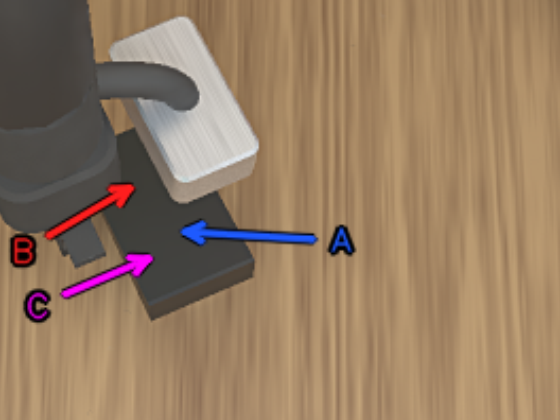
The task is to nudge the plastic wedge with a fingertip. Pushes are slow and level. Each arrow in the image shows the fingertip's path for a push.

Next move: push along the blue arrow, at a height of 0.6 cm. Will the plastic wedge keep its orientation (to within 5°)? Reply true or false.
true
